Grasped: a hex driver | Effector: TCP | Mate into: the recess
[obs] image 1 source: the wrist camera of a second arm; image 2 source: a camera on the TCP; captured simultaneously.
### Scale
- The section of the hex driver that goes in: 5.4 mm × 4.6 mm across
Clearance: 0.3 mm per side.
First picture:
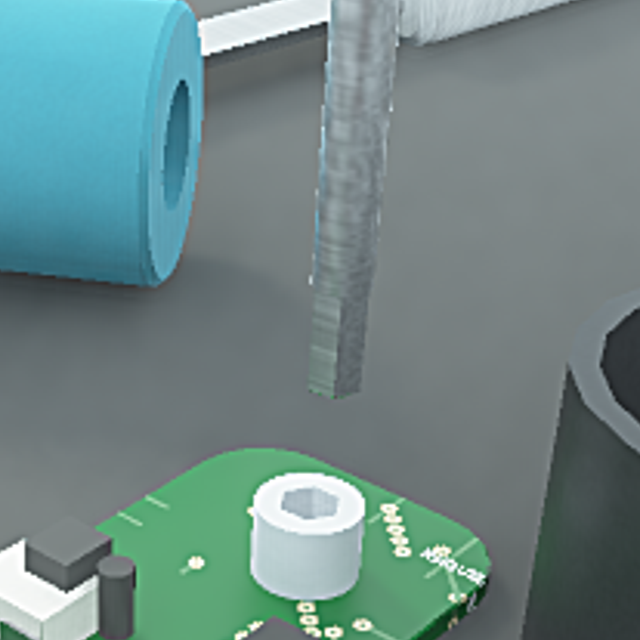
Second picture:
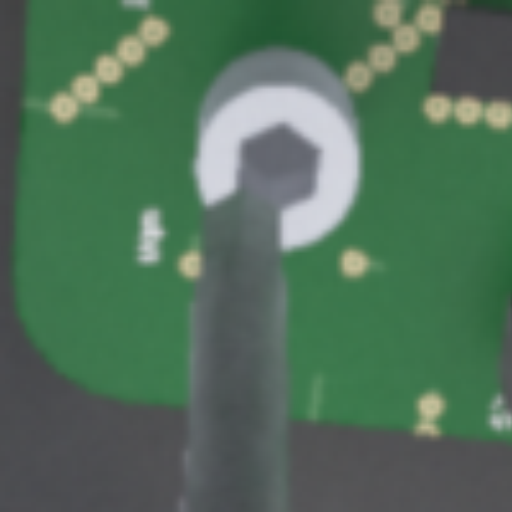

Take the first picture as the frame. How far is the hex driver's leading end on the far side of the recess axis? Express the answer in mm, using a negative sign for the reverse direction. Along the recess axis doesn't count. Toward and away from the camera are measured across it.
1.9
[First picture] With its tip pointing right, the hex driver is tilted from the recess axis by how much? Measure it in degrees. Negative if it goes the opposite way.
0
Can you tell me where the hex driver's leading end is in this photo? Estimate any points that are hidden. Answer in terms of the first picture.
[333, 386]
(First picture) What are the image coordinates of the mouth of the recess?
[309, 503]
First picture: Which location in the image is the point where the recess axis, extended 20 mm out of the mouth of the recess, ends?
[325, 307]
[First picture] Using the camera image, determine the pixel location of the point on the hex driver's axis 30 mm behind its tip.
[361, 54]
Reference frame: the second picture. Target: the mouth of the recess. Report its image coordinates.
[278, 168]
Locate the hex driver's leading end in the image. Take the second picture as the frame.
[241, 229]
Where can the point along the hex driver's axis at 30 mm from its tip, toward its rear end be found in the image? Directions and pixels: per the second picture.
[237, 436]
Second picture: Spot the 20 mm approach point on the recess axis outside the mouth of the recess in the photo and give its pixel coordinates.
[279, 287]
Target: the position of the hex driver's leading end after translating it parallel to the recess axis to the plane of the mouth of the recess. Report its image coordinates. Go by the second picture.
[242, 164]
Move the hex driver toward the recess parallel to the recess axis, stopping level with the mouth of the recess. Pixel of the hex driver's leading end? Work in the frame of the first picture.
[324, 493]
